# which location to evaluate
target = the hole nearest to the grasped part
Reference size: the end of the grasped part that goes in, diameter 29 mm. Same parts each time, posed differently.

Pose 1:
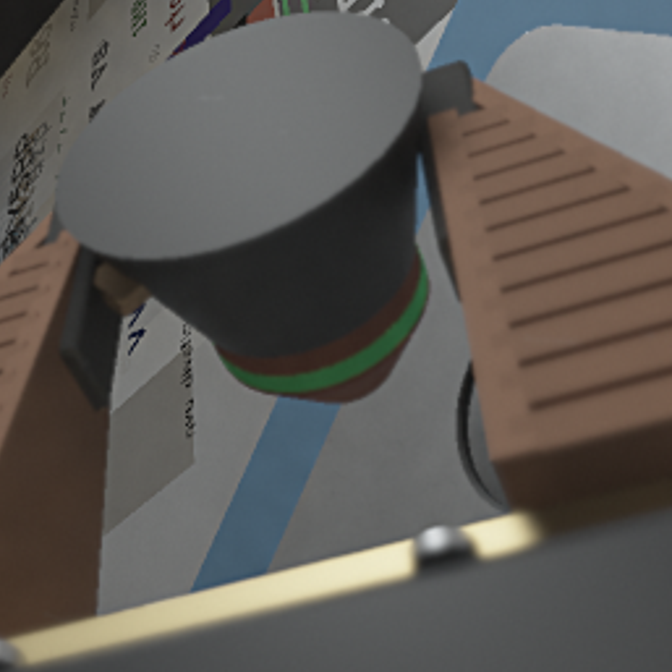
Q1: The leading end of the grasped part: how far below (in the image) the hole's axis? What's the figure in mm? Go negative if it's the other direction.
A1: 5.4

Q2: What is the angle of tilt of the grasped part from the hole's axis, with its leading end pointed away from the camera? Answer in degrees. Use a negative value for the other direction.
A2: 14.8

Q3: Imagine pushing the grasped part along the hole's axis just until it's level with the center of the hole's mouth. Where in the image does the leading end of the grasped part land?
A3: (500, 428)

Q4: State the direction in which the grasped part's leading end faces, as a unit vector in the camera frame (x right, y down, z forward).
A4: [0.36, 0.81, 0.46]

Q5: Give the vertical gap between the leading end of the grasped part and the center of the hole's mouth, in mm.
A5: 29.1 mm

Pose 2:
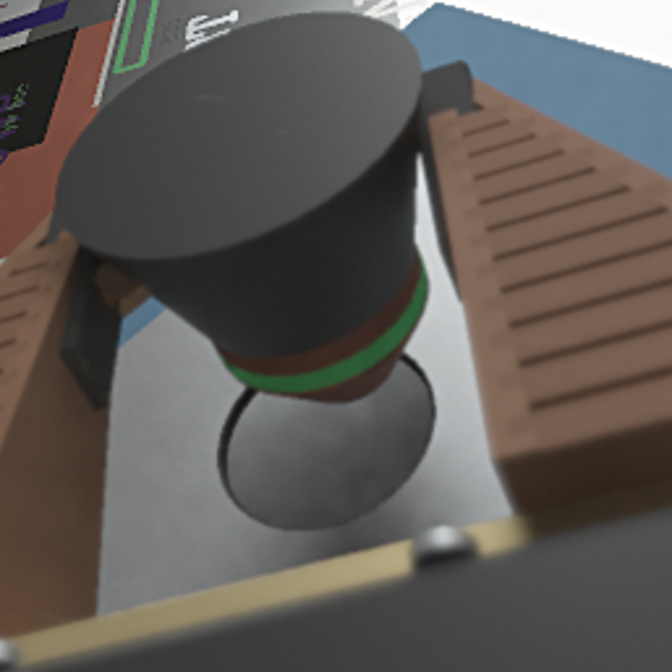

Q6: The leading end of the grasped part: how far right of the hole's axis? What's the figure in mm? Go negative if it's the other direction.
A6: 6.6

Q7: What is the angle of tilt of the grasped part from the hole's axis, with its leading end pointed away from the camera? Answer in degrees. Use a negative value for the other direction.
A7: -2.0

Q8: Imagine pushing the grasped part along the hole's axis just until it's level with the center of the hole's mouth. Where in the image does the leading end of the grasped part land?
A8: (366, 402)

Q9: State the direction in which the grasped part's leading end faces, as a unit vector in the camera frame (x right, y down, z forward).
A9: [0.36, 0.81, 0.46]

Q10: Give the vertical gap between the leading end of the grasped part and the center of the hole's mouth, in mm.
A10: 7.9 mm

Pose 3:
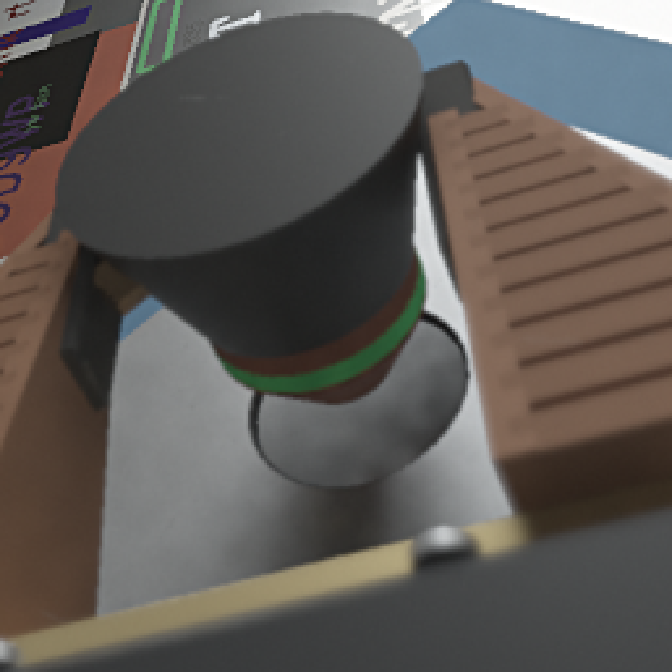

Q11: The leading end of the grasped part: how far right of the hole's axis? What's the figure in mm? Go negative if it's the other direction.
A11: 0.0

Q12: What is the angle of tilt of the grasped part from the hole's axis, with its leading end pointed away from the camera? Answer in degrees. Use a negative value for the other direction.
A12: 0.1

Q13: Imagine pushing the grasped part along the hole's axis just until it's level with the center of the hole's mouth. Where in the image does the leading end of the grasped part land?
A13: (355, 386)

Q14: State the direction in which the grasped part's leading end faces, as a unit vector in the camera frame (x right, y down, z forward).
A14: [0.35, 0.82, 0.46]

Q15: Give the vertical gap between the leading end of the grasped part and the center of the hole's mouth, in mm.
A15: 4.2 mm

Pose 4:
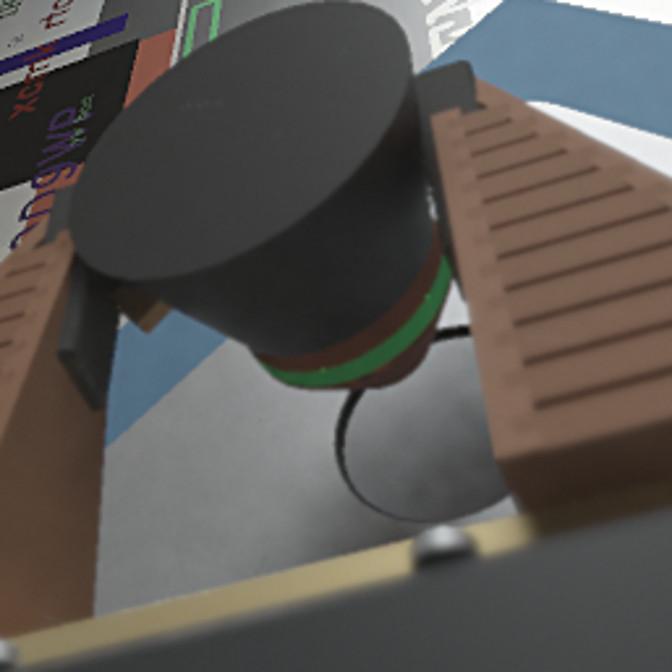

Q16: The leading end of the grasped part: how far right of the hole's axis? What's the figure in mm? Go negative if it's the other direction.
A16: -3.0

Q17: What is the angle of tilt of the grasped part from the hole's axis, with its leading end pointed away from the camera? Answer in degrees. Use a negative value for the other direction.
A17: 0.2

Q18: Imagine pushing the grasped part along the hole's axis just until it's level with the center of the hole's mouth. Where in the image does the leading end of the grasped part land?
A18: (407, 387)

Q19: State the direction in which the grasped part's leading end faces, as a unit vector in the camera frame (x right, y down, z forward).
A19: [0.48, 0.74, 0.46]

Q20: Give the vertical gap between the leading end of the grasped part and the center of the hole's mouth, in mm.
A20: 8.1 mm

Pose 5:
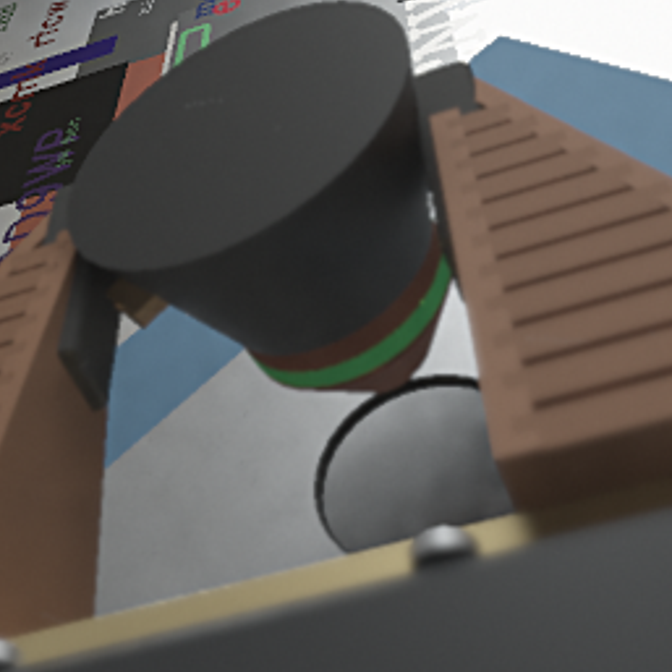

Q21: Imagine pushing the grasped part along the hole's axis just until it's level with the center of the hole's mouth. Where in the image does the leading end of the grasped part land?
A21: (419, 428)

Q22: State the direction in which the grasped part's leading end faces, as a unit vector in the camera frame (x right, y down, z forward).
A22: [0.48, 0.76, 0.43]

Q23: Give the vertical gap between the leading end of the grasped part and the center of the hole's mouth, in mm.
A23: 15.2 mm

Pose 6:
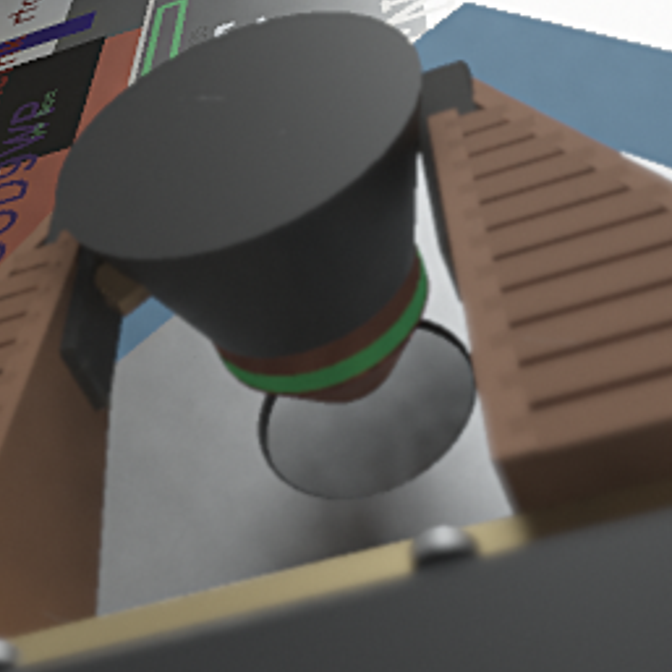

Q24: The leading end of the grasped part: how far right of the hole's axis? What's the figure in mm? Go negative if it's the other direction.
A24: 0.0

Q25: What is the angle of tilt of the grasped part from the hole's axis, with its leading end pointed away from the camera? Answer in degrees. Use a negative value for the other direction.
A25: -0.1

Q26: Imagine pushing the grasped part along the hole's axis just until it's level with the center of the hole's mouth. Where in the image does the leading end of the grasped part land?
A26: (364, 399)

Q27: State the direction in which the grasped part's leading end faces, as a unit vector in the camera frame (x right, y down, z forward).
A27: [0.36, 0.81, 0.46]

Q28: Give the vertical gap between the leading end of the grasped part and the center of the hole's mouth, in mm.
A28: 6.9 mm

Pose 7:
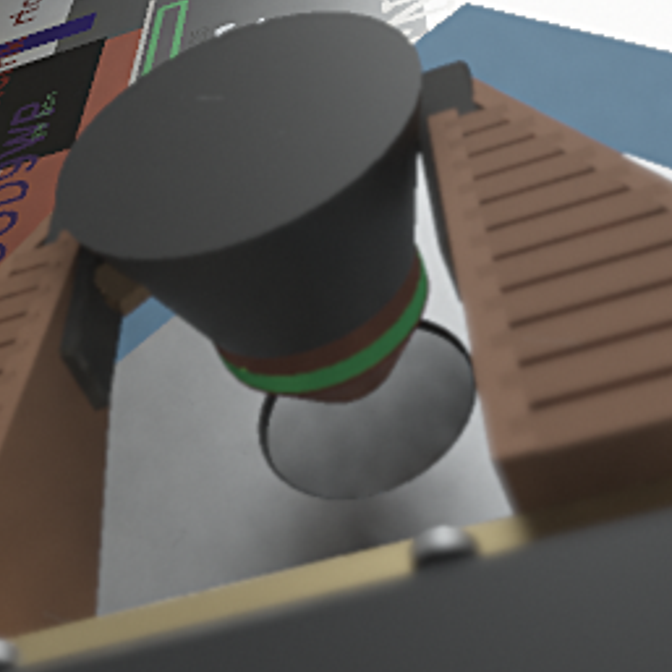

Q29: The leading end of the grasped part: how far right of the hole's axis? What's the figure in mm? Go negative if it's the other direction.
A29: 0.0

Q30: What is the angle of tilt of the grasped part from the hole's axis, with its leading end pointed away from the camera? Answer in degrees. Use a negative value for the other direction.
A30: 0.0

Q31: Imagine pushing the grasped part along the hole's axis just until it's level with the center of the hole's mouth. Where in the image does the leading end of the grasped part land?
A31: (365, 400)

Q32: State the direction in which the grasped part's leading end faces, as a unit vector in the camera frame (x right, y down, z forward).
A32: [0.36, 0.81, 0.46]

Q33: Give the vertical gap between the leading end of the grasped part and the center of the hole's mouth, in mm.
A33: 7.0 mm

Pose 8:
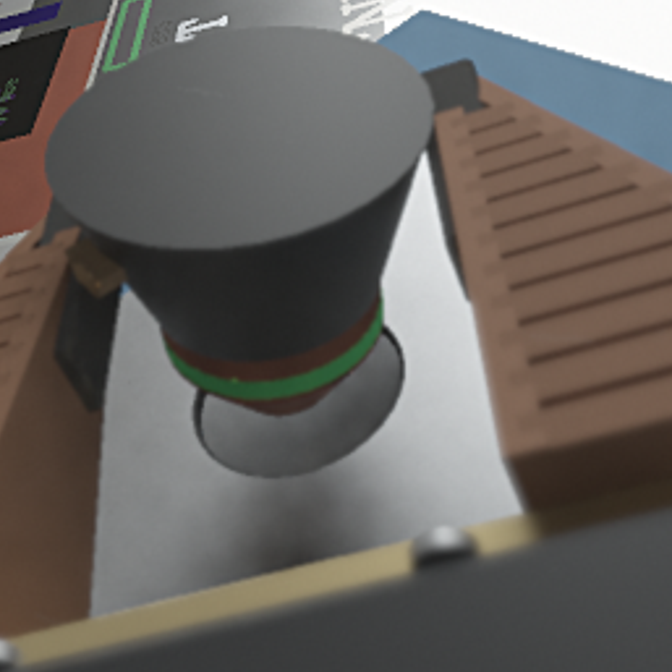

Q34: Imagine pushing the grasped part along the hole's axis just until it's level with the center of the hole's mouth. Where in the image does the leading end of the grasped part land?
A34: (299, 413)

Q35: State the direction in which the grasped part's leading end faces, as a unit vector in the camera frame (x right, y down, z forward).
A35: [0.14, 0.86, 0.49]

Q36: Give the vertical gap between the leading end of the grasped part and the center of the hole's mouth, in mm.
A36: 7.0 mm
